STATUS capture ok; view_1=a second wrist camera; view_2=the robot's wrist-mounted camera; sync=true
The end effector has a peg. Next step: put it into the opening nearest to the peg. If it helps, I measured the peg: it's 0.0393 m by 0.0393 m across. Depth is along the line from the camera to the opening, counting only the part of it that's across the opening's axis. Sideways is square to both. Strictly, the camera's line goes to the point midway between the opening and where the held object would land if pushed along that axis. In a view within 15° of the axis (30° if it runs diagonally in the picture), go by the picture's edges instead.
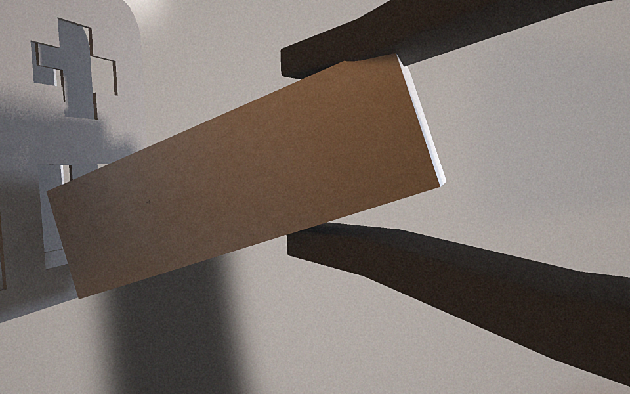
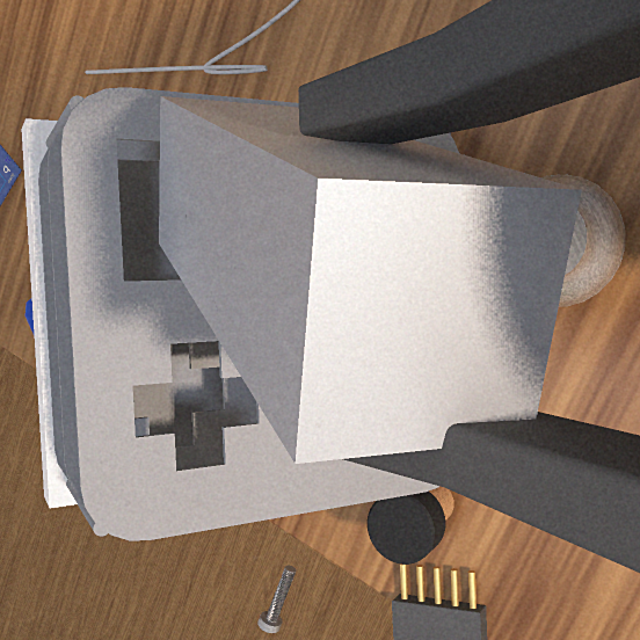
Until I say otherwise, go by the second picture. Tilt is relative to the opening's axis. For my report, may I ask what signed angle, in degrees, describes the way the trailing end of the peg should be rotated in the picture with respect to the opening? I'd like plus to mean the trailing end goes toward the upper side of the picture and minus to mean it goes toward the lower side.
+14°
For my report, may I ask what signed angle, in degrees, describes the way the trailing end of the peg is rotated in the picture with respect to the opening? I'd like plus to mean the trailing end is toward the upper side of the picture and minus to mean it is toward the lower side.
-14°
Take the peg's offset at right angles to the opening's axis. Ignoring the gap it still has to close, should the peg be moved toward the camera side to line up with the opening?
Yes
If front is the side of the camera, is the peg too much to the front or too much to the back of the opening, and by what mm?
Too much to the back, 9.9 mm.
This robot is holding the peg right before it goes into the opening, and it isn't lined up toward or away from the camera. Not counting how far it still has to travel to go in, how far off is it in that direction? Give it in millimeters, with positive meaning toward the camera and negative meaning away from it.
-9.9 mm
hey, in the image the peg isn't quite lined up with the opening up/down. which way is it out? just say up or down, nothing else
up
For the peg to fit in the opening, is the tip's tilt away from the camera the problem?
Yes
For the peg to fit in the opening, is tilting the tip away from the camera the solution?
No
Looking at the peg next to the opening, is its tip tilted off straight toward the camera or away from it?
Its tip is tilted off away from the camera.
